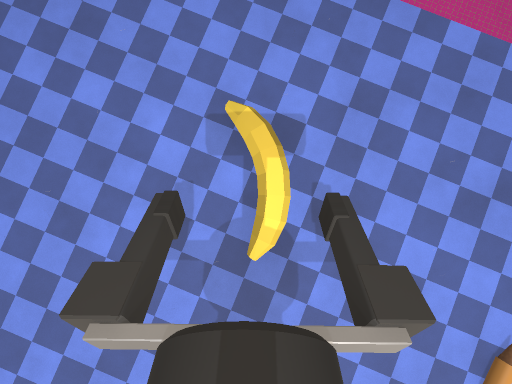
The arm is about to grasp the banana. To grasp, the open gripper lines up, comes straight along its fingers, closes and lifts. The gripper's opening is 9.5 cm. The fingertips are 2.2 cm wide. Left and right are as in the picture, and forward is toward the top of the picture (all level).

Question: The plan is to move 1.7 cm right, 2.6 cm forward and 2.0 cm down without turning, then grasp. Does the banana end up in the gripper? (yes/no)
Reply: yes

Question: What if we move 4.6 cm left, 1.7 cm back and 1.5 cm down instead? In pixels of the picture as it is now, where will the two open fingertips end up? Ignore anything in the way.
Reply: (126, 227) and (254, 228)

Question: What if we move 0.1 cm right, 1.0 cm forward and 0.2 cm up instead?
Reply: (183, 188) and (324, 190)
